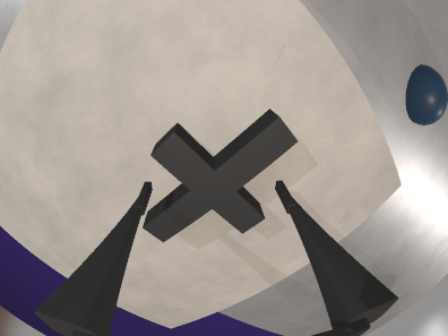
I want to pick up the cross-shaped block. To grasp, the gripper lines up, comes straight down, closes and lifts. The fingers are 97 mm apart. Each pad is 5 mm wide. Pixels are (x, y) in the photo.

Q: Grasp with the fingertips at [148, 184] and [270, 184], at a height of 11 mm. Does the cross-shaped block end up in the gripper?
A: Yes.
